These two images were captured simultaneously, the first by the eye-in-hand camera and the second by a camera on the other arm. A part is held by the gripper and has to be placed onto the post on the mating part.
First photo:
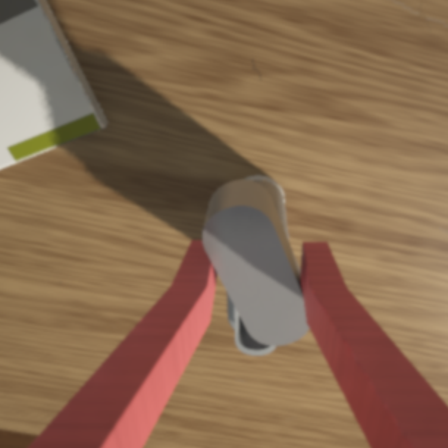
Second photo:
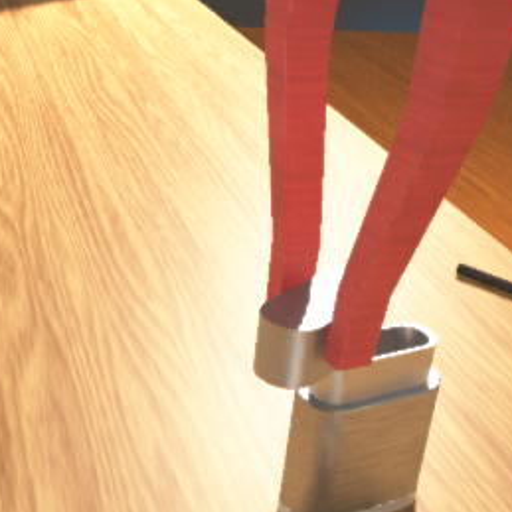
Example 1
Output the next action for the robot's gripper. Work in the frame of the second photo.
Roll the part 22° clockwise, as seen from its tail end. Move the part 17.7 mm right and 14.0 mm farther from the camera. Then slide it straight on.
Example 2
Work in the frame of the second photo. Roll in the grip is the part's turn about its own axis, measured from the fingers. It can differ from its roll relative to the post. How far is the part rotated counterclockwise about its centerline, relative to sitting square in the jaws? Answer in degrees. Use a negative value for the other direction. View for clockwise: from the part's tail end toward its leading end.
22
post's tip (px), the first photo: (256, 307)
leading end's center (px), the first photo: (259, 249)
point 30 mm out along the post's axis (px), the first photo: (255, 371)
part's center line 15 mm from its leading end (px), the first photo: (259, 274)
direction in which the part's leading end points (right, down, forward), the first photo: [0.02, -0.52, 0.85]
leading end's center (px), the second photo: (314, 354)
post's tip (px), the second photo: (376, 343)
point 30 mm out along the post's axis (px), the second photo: (393, 255)
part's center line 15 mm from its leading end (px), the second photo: (321, 309)
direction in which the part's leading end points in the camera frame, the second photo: [-0.10, 0.90, 0.43]
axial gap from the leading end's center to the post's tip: 0.4 mm
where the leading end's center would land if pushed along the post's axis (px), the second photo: (314, 355)
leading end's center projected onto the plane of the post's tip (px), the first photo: (259, 248)
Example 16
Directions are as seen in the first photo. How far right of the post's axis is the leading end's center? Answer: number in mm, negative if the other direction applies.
0.5
